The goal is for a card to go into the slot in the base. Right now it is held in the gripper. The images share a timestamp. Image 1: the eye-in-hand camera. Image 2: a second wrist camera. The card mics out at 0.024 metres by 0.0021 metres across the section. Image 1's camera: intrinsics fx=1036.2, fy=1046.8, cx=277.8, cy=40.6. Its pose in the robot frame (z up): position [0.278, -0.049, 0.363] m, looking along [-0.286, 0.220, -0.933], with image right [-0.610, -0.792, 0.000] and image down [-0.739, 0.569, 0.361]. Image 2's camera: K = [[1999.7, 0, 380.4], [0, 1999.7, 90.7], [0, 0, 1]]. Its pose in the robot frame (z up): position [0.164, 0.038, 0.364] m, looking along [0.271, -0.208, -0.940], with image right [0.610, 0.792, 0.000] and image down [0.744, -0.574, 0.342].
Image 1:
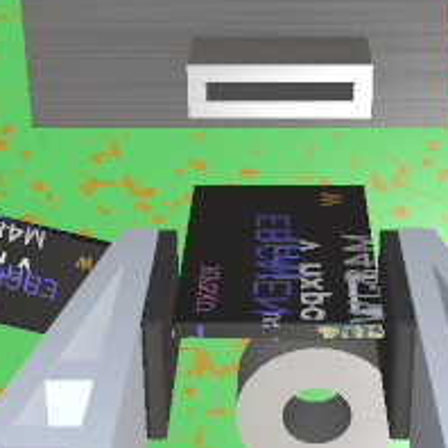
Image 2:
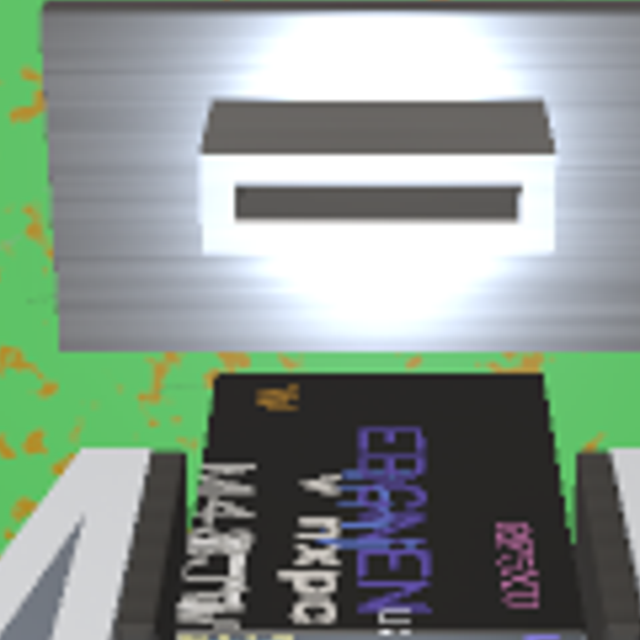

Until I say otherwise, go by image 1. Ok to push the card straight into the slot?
Yes. It's lined up and straight, so push it straight in.
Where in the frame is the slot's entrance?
x=279, y=92
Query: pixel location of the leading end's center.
x=279, y=191
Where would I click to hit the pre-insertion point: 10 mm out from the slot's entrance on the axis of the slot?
x=280, y=117
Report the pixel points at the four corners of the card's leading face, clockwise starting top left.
x=194, y=184, x=363, y=184, x=363, y=197, x=194, y=197
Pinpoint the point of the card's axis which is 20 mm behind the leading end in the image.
x=278, y=271
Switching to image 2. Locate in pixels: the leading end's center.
x=379, y=383
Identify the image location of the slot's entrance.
x=377, y=204
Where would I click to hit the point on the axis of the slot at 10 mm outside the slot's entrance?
x=377, y=251
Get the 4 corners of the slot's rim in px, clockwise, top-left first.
x=236, y=187, x=518, y=187, x=518, y=221, x=237, y=221
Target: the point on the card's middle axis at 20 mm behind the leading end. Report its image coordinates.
x=380, y=533
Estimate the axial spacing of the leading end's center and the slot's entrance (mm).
33.8
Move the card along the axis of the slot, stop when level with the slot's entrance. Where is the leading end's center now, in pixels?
x=379, y=202
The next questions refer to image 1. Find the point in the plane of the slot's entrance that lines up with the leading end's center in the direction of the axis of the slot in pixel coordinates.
x=278, y=93
